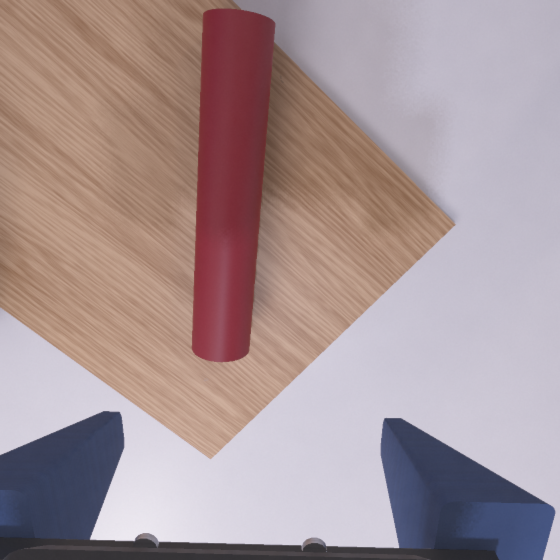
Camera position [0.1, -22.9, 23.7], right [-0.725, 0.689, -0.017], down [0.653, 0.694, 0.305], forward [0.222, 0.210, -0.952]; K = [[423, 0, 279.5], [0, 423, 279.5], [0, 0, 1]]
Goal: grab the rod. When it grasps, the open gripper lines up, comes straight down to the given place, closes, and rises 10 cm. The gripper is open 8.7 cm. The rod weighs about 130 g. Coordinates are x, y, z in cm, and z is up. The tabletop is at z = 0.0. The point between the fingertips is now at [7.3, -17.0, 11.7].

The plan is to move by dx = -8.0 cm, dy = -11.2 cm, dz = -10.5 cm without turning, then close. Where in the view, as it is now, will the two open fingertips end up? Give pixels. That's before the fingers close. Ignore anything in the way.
[133, 46] and [315, 48]

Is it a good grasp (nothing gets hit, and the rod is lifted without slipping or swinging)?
Yes

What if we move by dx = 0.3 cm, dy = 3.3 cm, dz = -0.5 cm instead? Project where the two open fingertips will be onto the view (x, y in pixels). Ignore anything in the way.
[192, 478] and [430, 484]

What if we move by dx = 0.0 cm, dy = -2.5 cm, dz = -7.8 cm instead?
[142, 297] and [315, 301]

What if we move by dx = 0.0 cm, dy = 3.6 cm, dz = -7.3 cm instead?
[228, 382] and [396, 386]

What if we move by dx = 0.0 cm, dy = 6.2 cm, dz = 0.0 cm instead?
[252, 533] and [489, 539]
